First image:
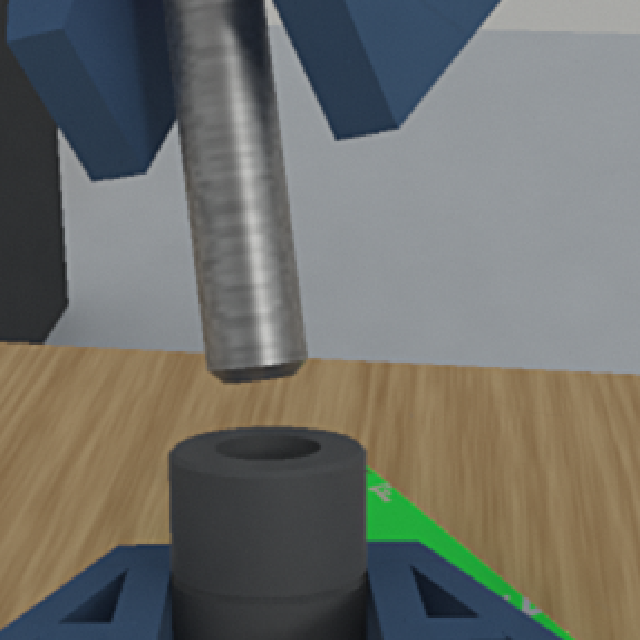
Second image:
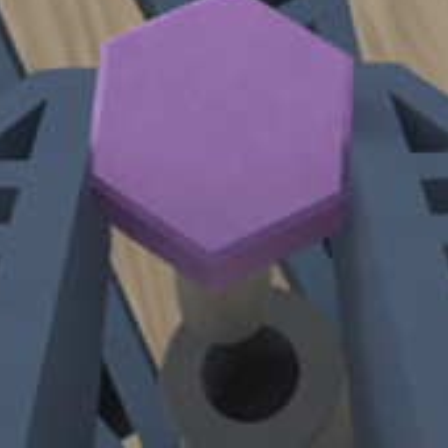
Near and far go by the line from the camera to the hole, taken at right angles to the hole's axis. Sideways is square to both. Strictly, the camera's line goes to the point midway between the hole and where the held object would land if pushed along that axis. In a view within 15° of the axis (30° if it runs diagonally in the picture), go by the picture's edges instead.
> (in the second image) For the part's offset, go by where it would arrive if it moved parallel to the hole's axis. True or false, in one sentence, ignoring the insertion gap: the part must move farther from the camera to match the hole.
False, it must not move farther from the camera.

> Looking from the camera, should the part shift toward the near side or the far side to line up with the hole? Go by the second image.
Near side

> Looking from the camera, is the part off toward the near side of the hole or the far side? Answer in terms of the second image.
Far side

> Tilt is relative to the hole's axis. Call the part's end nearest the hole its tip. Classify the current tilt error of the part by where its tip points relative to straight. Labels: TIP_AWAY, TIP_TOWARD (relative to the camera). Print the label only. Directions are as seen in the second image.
TIP_AWAY

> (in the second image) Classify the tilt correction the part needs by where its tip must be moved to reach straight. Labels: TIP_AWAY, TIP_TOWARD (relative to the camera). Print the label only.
TIP_TOWARD

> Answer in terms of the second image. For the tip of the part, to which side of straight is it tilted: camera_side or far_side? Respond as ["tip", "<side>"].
["tip", "far_side"]

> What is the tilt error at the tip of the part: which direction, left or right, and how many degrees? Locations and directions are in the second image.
Left, 6°

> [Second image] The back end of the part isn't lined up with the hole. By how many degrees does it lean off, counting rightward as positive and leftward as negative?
+6°
